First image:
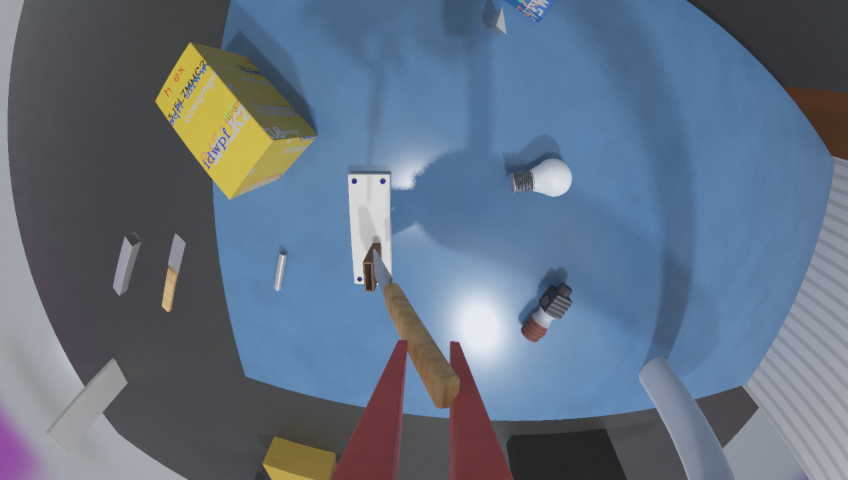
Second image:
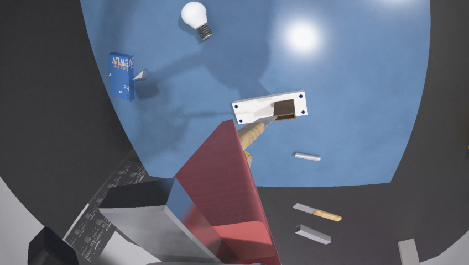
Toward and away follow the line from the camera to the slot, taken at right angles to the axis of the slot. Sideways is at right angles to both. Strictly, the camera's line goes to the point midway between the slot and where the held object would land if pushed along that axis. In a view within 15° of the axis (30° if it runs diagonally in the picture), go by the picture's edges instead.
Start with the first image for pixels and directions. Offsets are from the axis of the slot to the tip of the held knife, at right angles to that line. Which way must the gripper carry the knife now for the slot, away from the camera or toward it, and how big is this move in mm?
Away from the camera, 18.0 mm.
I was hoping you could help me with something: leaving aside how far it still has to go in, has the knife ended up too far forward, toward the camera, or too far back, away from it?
forward
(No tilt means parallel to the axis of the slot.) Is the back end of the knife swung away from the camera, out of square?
No
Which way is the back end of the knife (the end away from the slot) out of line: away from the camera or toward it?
Toward it
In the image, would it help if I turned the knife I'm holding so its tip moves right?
Yes
